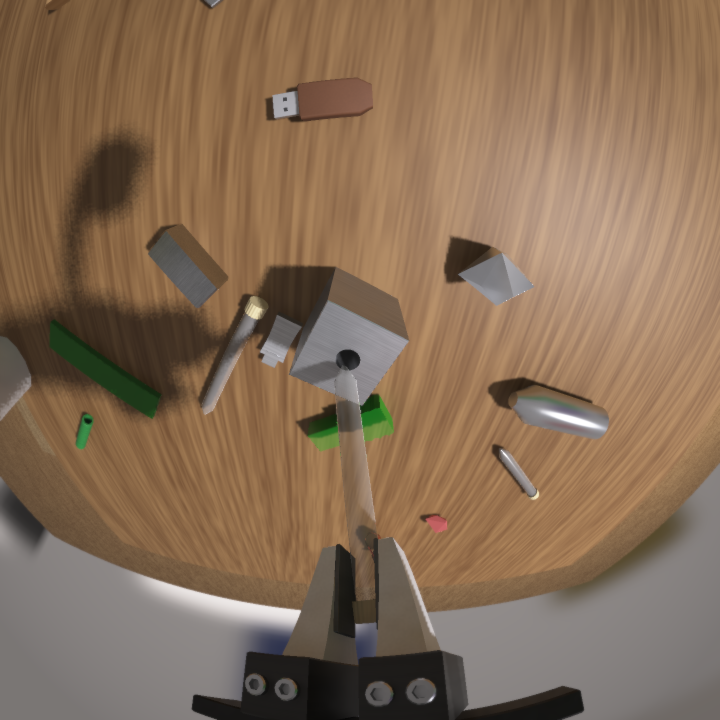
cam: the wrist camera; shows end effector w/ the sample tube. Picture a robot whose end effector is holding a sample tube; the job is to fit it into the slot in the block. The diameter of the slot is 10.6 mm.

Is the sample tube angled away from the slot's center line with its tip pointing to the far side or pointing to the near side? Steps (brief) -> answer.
Tip at [343, 367]
50 mm back along its center line: [355, 478]
If it were straight, that would be at [337, 458]
The difference has a component of 23.7 px to the far side
At about 1.9 px/mm, that's 23.7 / 1.9 = 12.5 mm
Its rear end leans asin(12.5 / 50) = 14° that way, so its tip points to the near side
So: near side

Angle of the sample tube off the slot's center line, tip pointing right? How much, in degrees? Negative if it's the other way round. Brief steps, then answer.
Tip at [343, 367]
50 mm back along its center line: [355, 478]
If it were straight, that would be at [337, 458]
The difference has a component of 20.1 px right
At about 3.11 px/mm, that's 20.1 / 3.11 = 6.5 mm
Its rear end leans asin(6.5 / 50) = 7° that way, so its tip points left
So: -7

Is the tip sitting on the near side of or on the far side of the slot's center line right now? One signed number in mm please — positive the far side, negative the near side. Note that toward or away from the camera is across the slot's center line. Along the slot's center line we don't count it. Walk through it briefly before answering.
Tip at [343, 367], slot at [347, 360]
Gap along the axis ≈ 1.1 mm
Pushed straight in, it lands at [343, 365]
Its miss has a component of 5.8 px to the far side
Scale that way ≈ 1.97 px/mm
Offset = 5.8 / 1.97 = 2.9 mm
So: 2.9

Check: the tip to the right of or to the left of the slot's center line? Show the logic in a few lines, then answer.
Tip at [343, 367], slot at [347, 360]
Gap along the axis ≈ 1.1 mm
Pushed straight in, it lands at [343, 365]
Its miss has a component of 3.5 px left
Scale that way ≈ 2.35 px/mm
Offset = 3.5 / 2.35 = 1.5 mm
So: left

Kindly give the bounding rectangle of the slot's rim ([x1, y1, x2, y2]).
[335, 349, 360, 370]

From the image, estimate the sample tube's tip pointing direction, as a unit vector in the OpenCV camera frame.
[-0.12, -0.75, 0.65]

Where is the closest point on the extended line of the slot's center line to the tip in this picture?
[347, 361]
